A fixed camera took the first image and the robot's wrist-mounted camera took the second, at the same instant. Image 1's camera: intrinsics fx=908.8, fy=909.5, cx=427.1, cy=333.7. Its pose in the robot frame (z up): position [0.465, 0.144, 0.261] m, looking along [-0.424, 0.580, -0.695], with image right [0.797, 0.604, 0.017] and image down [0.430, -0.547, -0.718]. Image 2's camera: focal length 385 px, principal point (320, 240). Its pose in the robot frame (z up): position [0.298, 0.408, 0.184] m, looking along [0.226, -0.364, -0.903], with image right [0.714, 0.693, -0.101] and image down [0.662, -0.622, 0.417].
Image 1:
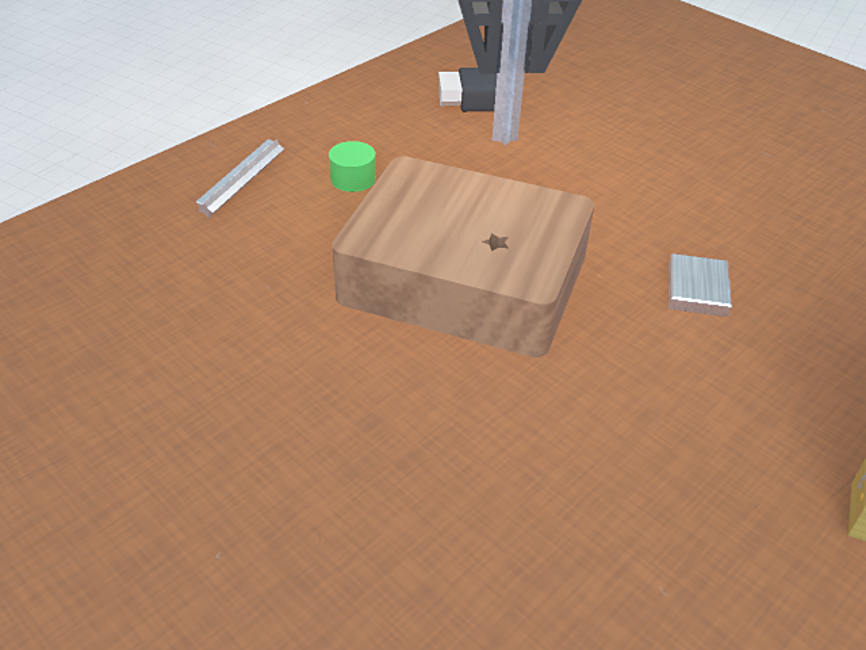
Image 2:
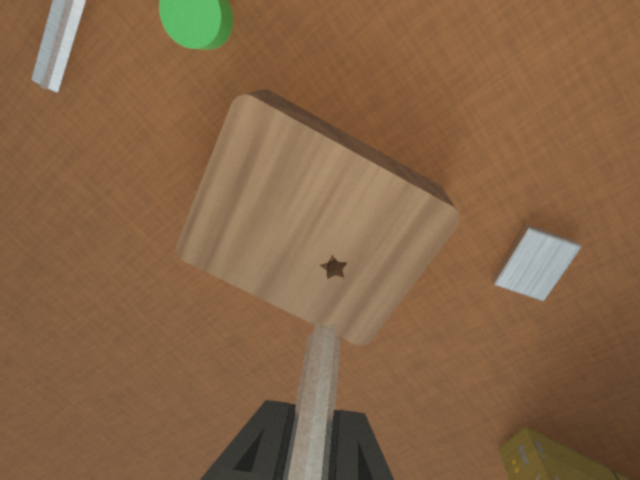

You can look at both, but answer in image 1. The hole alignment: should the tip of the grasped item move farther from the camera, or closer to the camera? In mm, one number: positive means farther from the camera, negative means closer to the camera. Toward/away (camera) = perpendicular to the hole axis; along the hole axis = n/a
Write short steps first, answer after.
Image 1: tip at (504, 138), hole at (496, 242)
Image 2: tip at (324, 333), hole at (334, 267)
Let g be the gap along the axis, d the offset away from image 1's camera, and s the offset to the right in image 1
s ≈ -0.4 mm
In image 1 it looks 32.6 mm out along the axis: 0.79 g + 0.62 d = 32.6
In image 2 it looks 16.5 mm out along the axis: 0.49 g - 0.87 d + 0.11 s = 16.5
Solving: g = 39.0 mm, d = 2.9 mm
Answer: -2.9
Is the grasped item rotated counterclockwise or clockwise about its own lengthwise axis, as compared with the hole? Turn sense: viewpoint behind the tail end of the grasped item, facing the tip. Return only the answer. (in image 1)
Counterclockwise
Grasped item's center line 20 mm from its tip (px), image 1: (509, 80)
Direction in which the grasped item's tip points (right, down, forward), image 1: [-0.02, 0.72, 0.69]
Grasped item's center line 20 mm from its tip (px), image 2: (316, 395)
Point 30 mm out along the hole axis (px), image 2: (326, 320)
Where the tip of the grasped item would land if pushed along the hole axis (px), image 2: (335, 260)
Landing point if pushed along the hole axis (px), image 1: (495, 237)
